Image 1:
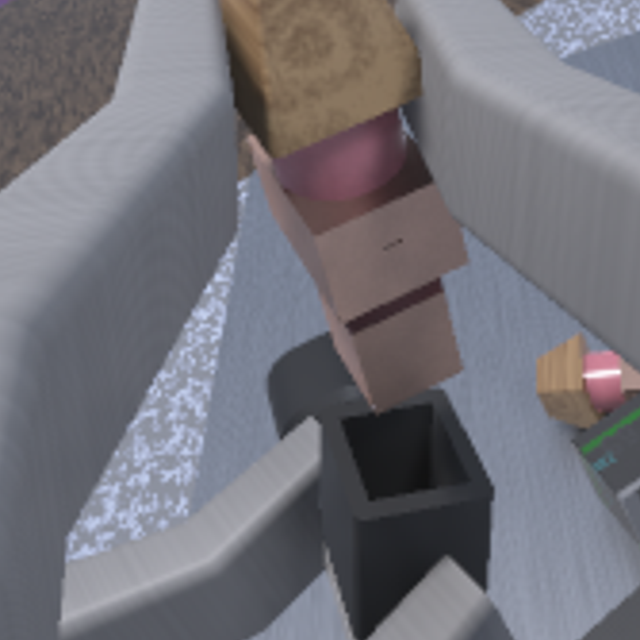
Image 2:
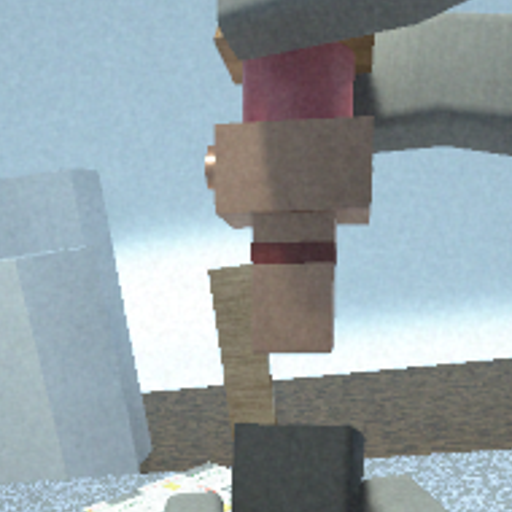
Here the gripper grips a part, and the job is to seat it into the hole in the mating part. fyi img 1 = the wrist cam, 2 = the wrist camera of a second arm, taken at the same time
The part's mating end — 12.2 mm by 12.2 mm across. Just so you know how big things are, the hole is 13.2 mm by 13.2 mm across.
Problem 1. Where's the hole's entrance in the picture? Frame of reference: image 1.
(402, 449)
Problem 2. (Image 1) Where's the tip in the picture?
(398, 361)
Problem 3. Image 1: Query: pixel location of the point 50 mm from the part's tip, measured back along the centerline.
(302, 20)
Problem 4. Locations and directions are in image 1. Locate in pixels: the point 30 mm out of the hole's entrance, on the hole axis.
(407, 255)
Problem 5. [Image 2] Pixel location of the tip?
(294, 352)
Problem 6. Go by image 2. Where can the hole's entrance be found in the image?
(303, 430)
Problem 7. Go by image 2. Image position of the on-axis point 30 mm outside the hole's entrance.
(313, 243)
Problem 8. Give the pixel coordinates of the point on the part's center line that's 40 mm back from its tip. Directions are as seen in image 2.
(297, 78)
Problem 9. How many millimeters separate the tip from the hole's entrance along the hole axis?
12 mm
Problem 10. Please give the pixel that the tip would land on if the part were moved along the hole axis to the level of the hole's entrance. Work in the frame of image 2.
(290, 430)
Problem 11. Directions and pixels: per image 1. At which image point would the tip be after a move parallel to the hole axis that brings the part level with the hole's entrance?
(396, 437)
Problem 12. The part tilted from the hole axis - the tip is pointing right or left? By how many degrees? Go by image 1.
right, 12.5°
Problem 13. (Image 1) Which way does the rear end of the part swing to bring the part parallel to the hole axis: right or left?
right
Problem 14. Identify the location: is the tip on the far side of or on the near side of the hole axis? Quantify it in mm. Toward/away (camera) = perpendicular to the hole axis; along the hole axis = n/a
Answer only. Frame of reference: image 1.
far side, 2 mm
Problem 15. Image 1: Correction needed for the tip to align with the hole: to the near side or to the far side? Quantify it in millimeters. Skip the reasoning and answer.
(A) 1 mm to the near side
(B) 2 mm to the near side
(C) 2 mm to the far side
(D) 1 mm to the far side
B
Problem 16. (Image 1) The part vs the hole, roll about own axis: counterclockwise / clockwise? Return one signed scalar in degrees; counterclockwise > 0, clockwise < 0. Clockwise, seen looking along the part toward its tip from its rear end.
7.5
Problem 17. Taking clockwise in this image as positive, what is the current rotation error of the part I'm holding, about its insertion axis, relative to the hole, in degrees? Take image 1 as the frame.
-7.5°
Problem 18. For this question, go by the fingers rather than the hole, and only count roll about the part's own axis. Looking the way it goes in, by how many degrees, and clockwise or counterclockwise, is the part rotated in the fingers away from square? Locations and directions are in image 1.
It's rotated 14.0° counterclockwise away from square.
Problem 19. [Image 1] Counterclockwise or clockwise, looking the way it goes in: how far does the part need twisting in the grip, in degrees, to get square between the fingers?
clockwise, 14.0 degrees
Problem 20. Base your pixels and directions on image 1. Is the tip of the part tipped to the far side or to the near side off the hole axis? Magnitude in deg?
far side, 5.0°
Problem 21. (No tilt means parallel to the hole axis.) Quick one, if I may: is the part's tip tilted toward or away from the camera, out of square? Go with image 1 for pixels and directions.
Away
